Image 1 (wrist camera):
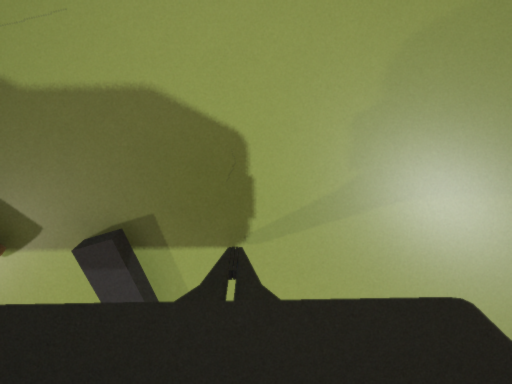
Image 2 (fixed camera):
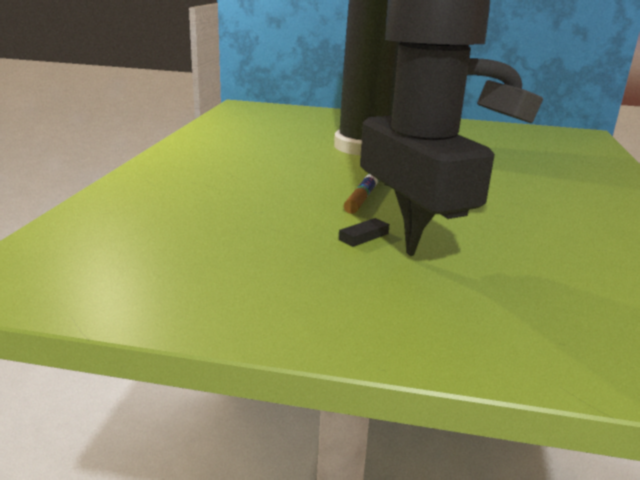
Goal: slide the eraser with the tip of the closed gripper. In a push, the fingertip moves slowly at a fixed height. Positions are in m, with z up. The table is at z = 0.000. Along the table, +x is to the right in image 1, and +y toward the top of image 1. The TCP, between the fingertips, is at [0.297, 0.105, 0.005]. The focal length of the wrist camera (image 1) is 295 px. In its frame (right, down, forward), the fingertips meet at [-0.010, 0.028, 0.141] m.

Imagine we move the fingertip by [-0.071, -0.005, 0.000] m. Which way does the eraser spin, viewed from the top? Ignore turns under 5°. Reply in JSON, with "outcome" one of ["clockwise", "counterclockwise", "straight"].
{"outcome": "counterclockwise"}

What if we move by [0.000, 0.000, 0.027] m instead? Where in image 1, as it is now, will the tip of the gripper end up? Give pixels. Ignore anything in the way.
[231, 286]

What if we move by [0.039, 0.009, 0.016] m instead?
[325, 251]
